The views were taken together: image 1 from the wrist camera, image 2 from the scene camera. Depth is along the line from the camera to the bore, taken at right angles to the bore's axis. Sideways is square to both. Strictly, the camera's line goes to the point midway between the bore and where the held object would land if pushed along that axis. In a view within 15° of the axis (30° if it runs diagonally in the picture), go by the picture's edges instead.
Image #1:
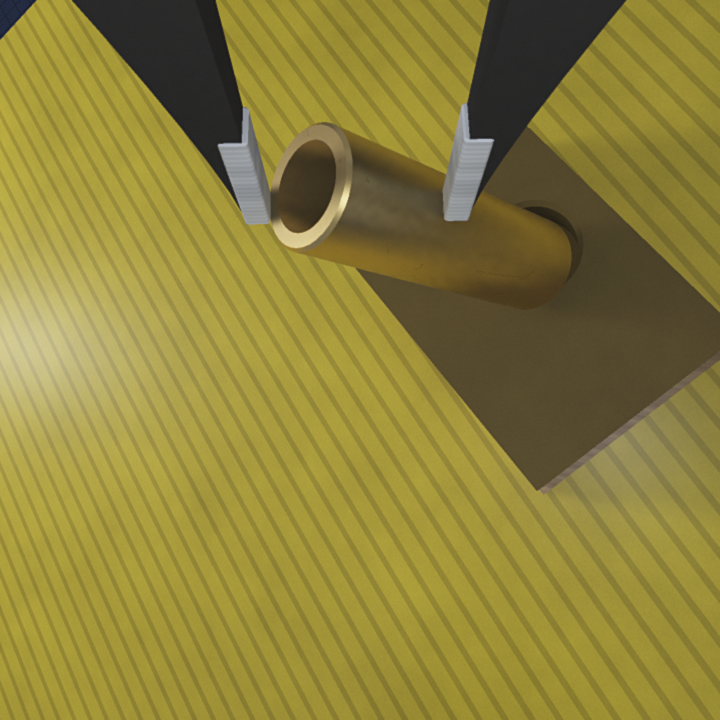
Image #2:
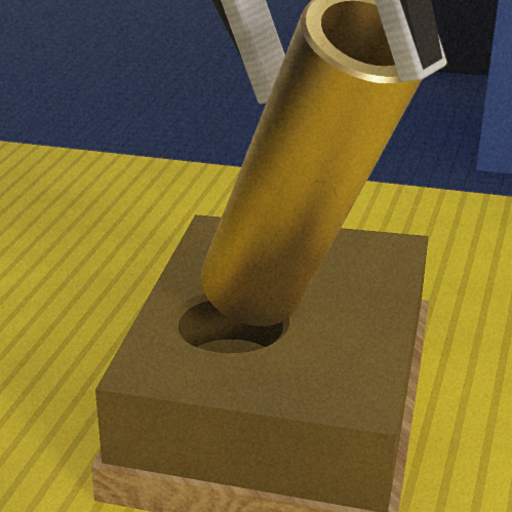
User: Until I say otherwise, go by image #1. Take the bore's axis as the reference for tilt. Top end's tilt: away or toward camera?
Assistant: away

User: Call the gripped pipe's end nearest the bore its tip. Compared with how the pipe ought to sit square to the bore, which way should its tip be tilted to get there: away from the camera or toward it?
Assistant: Away from the camera

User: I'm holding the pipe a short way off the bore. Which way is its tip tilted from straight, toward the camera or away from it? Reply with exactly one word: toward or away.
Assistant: toward

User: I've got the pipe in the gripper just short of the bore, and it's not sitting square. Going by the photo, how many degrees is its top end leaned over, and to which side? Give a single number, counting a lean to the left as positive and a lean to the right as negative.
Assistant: 24°

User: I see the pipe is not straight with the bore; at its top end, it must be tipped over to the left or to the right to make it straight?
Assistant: It must be tipped to the right.

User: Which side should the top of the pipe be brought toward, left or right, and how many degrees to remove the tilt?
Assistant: Right, 24°

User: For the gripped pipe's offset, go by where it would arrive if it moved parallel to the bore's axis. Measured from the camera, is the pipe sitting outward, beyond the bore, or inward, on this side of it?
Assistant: Inward

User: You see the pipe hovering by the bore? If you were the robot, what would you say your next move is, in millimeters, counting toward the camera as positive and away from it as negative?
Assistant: -8.6 mm
